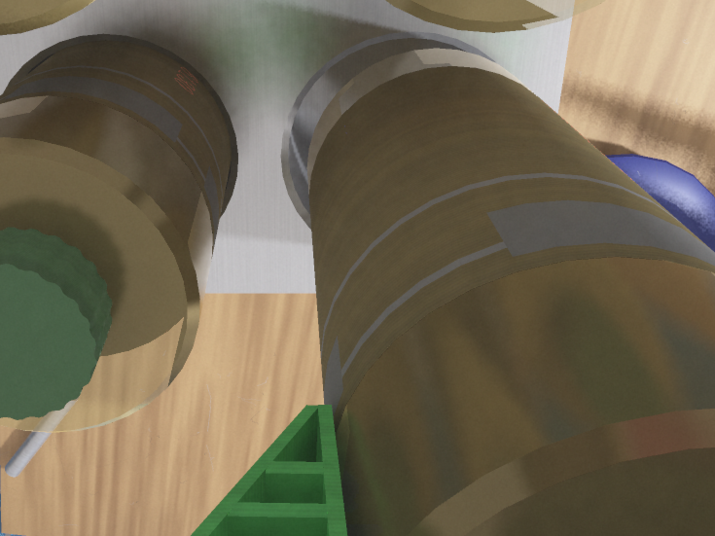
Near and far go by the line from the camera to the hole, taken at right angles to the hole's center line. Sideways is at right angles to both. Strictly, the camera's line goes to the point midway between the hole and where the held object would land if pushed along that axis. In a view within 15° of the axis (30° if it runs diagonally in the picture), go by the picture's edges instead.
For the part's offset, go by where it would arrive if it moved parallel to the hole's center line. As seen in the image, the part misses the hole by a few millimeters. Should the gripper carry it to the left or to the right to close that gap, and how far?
To the left, 4 mm
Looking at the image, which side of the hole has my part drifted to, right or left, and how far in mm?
Right, 4 mm
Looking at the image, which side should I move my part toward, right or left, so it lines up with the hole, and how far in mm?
Left, 4 mm
